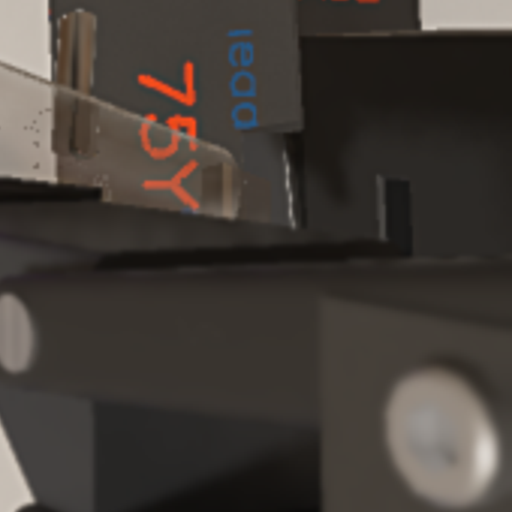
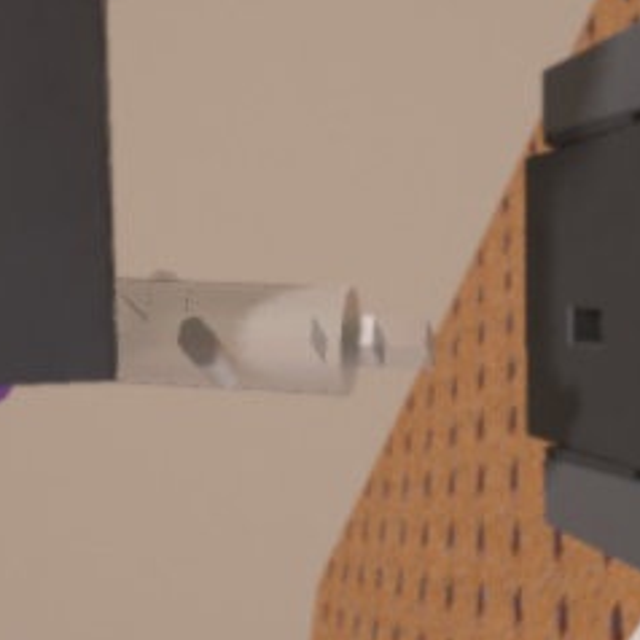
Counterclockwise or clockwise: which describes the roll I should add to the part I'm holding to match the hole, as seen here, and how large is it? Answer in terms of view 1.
Clockwise, 18°.
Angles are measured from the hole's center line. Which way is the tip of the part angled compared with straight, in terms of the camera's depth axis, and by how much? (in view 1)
Away from the camera, 6°
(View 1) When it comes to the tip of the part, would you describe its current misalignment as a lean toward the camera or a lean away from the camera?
Away
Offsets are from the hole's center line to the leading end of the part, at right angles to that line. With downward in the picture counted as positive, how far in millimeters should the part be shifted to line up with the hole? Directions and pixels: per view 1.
+1.3 mm
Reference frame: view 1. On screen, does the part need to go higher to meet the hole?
No
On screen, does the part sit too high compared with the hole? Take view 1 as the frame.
Yes
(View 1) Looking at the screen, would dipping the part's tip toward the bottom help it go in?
No
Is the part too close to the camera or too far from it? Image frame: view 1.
Too far
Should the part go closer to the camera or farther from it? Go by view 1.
Closer
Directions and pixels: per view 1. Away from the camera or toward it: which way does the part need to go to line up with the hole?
toward
